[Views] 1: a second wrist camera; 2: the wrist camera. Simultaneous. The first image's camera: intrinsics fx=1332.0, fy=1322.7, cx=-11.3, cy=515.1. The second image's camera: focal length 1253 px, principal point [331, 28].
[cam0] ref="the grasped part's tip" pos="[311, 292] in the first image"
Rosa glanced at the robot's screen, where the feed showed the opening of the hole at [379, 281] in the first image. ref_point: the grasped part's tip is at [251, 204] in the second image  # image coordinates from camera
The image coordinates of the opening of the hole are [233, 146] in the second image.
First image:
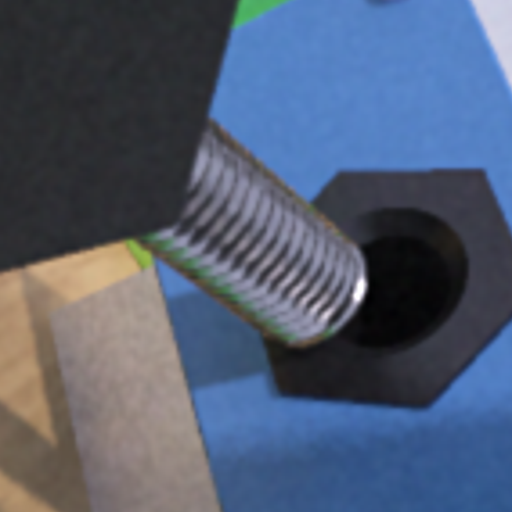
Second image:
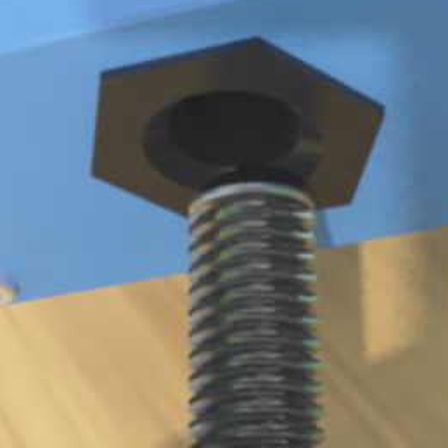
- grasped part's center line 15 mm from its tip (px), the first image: [230, 227]
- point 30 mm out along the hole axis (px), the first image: [283, 99]
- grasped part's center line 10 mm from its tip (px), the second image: [254, 310]
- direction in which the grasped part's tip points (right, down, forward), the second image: [-0.05, -0.87, 0.49]
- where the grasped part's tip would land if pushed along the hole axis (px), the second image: [252, 183]
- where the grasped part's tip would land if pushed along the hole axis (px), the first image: [318, 303]
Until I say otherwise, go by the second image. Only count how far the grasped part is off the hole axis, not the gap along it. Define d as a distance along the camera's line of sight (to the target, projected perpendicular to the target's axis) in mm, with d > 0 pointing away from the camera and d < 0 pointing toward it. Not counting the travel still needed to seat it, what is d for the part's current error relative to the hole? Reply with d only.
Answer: 5.8
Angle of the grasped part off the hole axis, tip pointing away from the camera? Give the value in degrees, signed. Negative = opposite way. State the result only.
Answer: -11
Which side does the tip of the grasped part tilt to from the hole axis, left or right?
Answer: left
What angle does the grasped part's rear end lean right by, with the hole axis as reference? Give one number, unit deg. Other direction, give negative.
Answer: 4
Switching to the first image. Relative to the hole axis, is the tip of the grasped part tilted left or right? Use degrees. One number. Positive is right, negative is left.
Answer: 12
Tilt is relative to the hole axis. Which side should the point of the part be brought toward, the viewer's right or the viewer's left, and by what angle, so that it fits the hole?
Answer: The viewer's left, 12°
